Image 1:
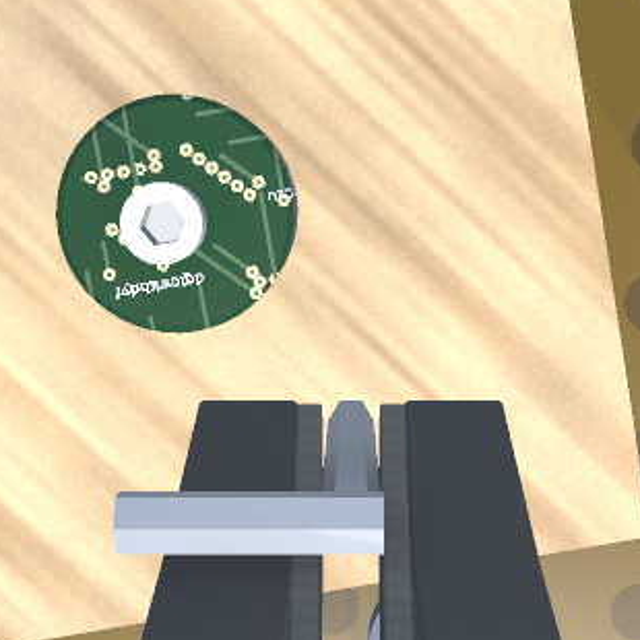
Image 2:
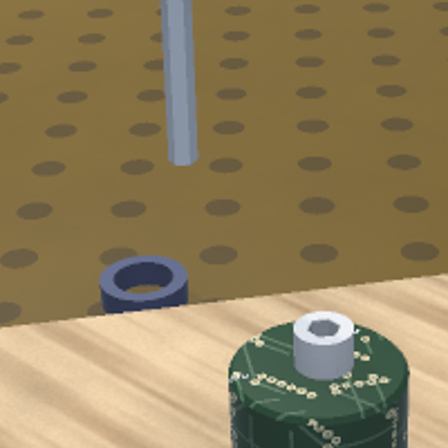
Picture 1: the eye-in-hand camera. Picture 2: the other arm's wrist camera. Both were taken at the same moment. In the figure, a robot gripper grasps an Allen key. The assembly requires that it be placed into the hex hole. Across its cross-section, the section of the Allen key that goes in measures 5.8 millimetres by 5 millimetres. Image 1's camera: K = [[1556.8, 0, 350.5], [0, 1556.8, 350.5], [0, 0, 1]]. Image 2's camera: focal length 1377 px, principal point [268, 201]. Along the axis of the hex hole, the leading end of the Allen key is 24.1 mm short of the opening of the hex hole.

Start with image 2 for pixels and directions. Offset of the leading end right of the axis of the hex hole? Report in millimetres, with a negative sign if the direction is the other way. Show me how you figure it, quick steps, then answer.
Leading end at [183, 161], hex hole at [323, 327]
Gap along the axis ≈ 24.1 mm
Pushed straight in, it lands at [189, 266]
Its miss has a component of 131.8 px left
Scale that way ≈ 5.07 px/mm
Offset = 131.8 / 5.07 = 26.0 mm
Answer: -26.0

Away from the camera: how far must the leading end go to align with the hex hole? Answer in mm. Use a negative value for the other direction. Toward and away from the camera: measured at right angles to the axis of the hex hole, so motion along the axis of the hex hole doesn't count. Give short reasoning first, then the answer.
Leading end at [183, 161], hex hole at [323, 327]
Gap along the axis ≈ 24.1 mm
Pushed straight in, it lands at [189, 266]
Its miss has a component of 65.8 px farther from the camera
Scale that way ≈ 2.69 px/mm
Offset = 65.8 / 2.69 = 24.5 mm
Answer: -24.5

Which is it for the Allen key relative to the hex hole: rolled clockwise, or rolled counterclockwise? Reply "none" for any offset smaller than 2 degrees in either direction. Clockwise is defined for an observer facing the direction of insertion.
Clockwise

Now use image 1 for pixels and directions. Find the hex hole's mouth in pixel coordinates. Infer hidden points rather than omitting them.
[161, 223]

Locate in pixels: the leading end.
[350, 420]

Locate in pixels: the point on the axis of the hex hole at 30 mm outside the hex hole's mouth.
[134, 229]

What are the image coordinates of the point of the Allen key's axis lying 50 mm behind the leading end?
[350, 501]

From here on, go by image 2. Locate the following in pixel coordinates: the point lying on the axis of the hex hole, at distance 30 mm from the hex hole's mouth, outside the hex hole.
[322, 187]

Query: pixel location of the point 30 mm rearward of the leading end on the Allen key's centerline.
[176, 16]

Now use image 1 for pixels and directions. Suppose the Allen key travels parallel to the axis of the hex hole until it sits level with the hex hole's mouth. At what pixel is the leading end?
[348, 394]
